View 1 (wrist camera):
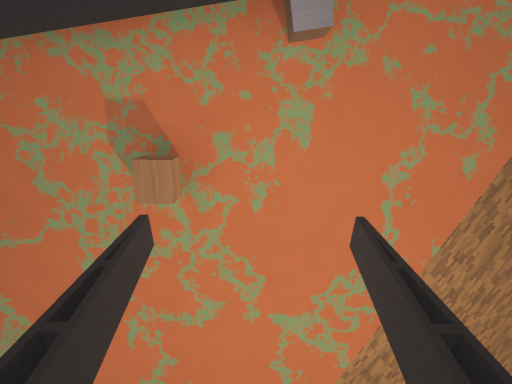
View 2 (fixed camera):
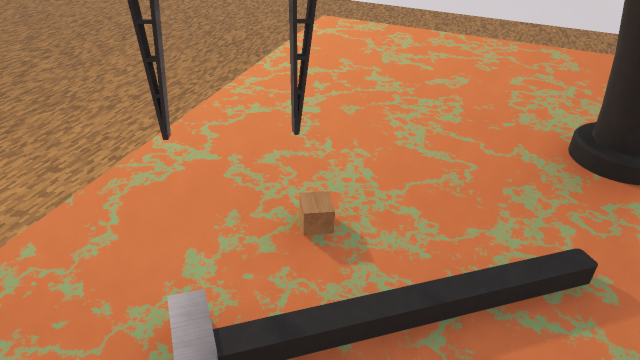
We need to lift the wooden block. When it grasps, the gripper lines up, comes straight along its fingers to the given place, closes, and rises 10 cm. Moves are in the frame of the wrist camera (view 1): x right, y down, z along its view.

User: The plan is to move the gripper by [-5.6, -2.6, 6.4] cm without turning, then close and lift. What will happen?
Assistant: It's held firmly, and lifts cleanly.

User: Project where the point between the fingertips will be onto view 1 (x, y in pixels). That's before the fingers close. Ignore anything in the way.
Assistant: [165, 175]

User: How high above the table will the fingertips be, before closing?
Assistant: 0.5 cm

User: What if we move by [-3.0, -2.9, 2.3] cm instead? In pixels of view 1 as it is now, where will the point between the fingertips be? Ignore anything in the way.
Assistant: [192, 164]

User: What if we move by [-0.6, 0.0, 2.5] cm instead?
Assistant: [240, 224]

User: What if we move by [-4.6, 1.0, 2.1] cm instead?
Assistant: [156, 245]

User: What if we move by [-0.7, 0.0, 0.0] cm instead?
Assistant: [234, 230]
